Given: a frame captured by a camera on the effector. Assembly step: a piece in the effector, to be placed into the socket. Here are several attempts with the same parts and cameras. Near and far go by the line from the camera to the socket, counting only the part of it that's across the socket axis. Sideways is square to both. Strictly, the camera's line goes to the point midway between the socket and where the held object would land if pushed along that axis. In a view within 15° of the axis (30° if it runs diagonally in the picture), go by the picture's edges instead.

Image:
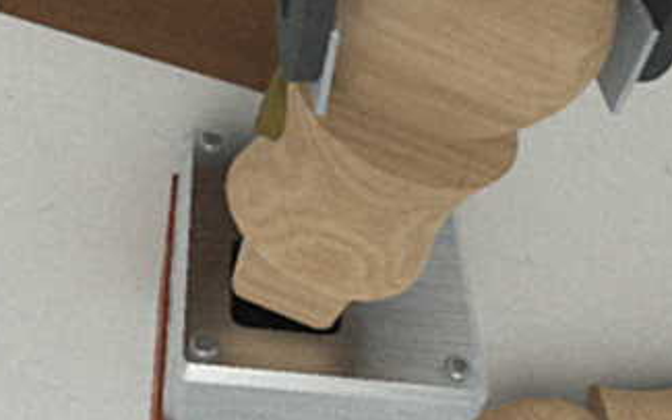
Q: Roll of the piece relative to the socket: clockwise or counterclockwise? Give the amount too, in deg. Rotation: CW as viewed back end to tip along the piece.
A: 12.0° clockwise
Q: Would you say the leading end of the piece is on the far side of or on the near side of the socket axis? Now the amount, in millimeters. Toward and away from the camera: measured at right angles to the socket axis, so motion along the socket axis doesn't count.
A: 0.1 mm to the far side
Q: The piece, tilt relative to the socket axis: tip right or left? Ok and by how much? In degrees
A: 12.4° left
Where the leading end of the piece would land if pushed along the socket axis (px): (284, 284)
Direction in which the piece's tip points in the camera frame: [-0.27, 0.65, 0.71]

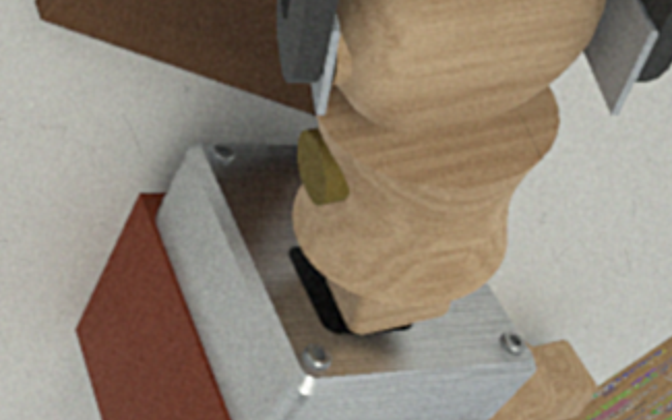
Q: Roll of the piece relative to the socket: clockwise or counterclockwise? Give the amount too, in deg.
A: 2.5° clockwise
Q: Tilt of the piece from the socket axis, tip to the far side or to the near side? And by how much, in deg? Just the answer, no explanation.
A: 15.3° to the far side
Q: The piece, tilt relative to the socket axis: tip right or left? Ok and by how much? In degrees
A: 11.8° right
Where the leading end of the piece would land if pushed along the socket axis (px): (370, 298)
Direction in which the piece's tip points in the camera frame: [0.00, 0.68, 0.73]

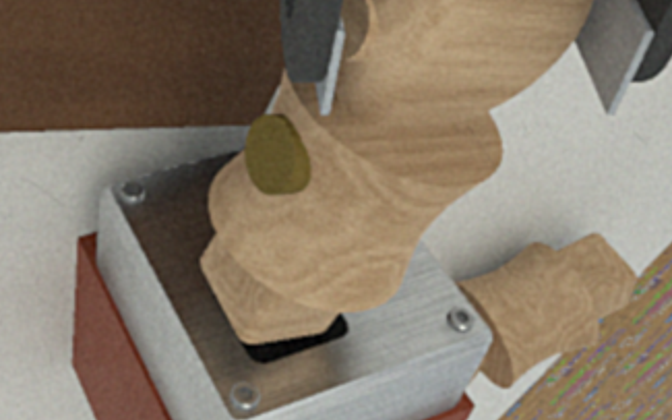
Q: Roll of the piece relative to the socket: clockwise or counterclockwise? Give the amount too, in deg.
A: 0.1° clockwise
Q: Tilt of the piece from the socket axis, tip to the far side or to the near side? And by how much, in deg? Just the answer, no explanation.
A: 8.3° to the near side
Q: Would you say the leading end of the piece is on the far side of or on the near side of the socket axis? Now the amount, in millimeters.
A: 2.5 mm to the near side
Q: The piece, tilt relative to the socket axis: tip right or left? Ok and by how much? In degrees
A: 14.5° left
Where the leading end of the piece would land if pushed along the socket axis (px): (257, 311)
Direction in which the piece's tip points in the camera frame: [-0.35, 0.70, 0.62]

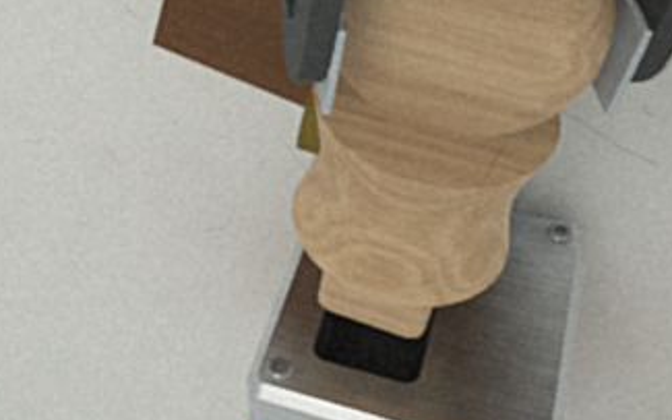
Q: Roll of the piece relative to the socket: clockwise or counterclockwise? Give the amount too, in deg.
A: 1.4° clockwise
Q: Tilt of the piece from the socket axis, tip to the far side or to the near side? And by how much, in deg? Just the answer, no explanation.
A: 0.5° to the far side
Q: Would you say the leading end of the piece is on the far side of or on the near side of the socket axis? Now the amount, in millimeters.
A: 0.1 mm to the far side
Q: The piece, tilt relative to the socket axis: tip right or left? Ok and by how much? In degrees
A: 6.0° left
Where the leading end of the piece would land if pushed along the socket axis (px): (374, 328)
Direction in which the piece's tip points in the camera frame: [0.00, 0.68, 0.73]

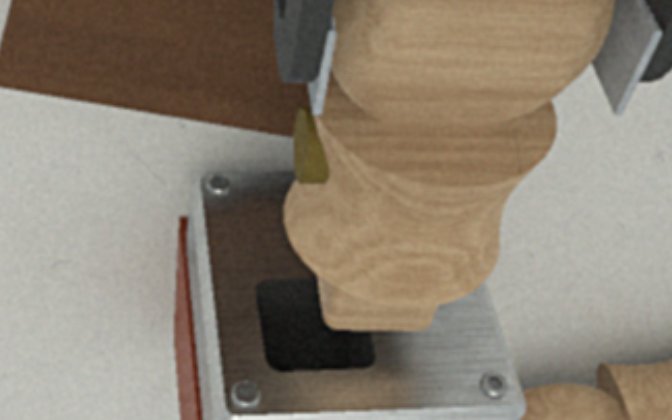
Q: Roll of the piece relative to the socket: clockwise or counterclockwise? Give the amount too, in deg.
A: 2.5° clockwise
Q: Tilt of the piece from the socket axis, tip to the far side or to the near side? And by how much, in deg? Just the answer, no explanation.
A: 1.4° to the near side
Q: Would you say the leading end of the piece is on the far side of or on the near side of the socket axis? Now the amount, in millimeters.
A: 5.0 mm to the far side
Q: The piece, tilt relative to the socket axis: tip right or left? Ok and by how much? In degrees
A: 1.7° left
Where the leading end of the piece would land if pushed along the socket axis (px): (362, 312)
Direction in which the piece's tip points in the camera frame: [-0.04, 0.69, 0.72]

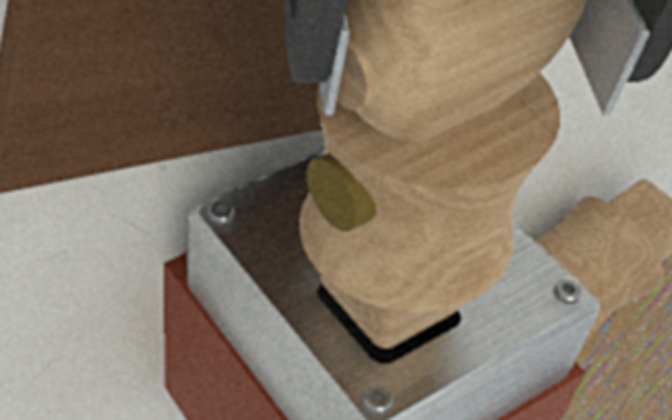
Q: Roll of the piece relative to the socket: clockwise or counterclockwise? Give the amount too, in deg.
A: 0.0°
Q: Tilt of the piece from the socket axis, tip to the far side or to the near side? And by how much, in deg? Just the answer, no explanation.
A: 0.1° to the far side
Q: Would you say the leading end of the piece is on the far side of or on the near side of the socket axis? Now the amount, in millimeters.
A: 0.3 mm to the far side
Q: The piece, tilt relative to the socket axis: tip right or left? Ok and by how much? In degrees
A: 0.1° right
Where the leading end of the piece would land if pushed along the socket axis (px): (386, 302)
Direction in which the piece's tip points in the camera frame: [0.02, 0.71, 0.71]

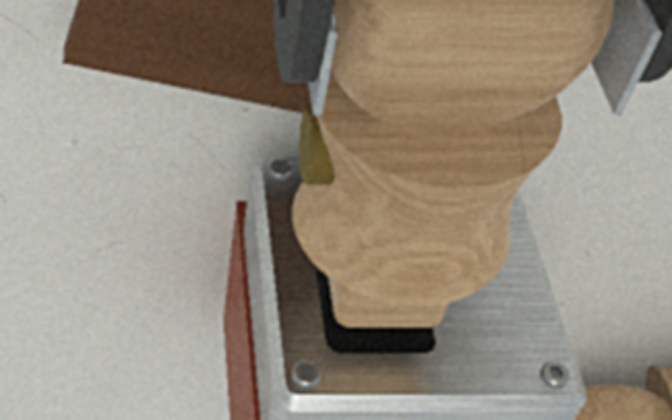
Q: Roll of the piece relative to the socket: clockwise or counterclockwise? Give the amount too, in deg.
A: 0.0°
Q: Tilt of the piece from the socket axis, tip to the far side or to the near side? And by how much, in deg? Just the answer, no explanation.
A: 0.0°
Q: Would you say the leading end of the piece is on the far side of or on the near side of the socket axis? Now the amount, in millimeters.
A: 0.0 mm
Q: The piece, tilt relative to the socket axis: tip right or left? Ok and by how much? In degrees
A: 0.0°
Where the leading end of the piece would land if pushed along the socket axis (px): (374, 306)
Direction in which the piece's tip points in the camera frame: [0.00, 0.68, 0.73]

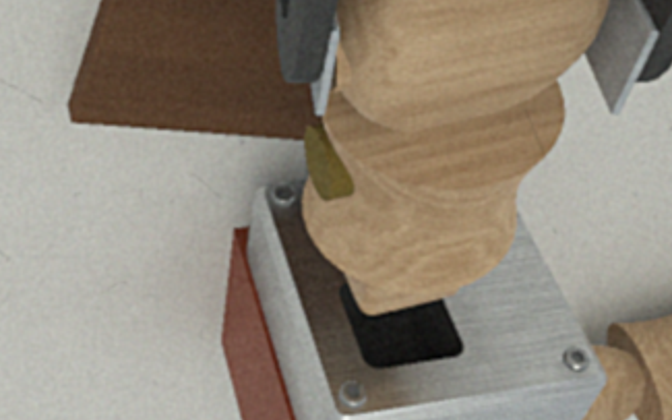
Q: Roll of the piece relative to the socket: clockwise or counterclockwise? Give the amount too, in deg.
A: 3.8° counterclockwise
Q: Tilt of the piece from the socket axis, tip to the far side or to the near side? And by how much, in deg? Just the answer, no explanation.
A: 5.1° to the far side
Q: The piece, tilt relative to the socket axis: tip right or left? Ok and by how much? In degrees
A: 0.5° right
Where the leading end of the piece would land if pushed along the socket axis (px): (376, 313)
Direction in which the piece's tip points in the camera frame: [0.04, 0.62, 0.78]
